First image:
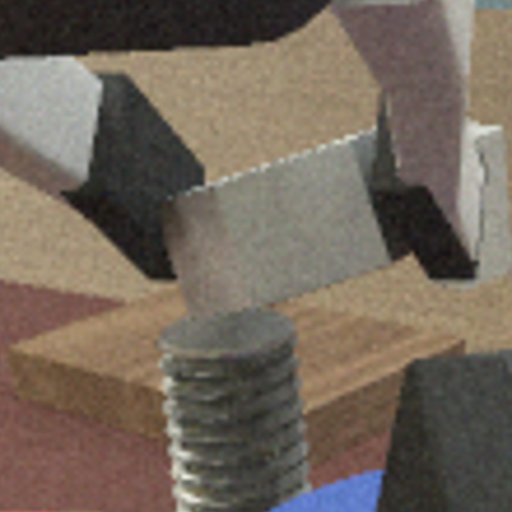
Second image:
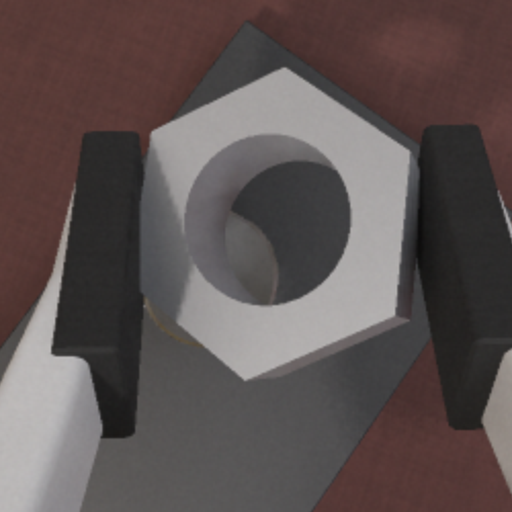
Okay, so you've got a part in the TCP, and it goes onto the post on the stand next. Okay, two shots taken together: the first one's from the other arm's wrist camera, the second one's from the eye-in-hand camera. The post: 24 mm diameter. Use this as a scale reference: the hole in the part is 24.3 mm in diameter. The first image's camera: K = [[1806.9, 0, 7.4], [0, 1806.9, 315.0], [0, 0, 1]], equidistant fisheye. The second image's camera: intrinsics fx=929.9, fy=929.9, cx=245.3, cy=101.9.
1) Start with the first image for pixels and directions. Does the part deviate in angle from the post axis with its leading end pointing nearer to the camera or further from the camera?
Nearer
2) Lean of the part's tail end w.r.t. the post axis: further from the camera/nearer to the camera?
Further
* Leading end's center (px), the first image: (318, 279)
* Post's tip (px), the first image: (226, 328)
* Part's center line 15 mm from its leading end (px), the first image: (289, 192)
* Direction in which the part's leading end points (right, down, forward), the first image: [0.32, 0.95, 0.04]
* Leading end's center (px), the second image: (297, 234)
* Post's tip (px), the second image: (208, 277)
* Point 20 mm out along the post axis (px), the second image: (204, 283)
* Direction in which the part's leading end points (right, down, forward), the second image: [0.27, 0.25, 0.93]
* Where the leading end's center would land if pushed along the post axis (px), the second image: (294, 234)
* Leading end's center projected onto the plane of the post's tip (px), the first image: (321, 316)
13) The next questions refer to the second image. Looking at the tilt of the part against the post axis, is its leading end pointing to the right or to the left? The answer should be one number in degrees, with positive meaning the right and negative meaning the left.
+16
